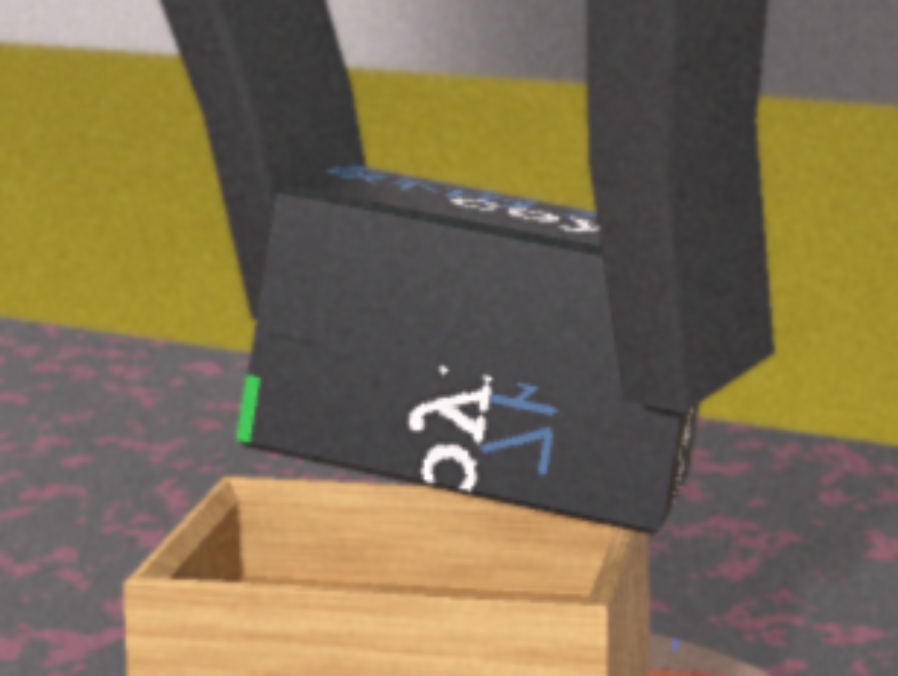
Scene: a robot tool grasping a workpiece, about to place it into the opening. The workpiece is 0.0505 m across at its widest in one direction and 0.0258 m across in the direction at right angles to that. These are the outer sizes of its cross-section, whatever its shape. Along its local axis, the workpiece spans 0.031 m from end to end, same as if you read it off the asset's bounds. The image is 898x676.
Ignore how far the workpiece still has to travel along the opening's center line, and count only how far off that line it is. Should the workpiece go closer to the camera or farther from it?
Farther
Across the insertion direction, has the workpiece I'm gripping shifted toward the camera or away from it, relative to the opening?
It has shifted toward the camera.
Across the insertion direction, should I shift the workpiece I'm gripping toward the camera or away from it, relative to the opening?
I should shift it away from the camera.
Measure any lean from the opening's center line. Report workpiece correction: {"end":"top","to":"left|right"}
{"end":"top","to":"left"}
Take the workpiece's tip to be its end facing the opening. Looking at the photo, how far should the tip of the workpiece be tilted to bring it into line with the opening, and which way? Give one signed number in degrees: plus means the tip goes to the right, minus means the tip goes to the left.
11°
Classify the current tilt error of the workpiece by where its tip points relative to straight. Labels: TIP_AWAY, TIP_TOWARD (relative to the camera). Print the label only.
TIP_TOWARD
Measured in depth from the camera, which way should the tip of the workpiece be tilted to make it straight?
Away from the camera
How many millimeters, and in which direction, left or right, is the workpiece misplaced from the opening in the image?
8.8 mm, right
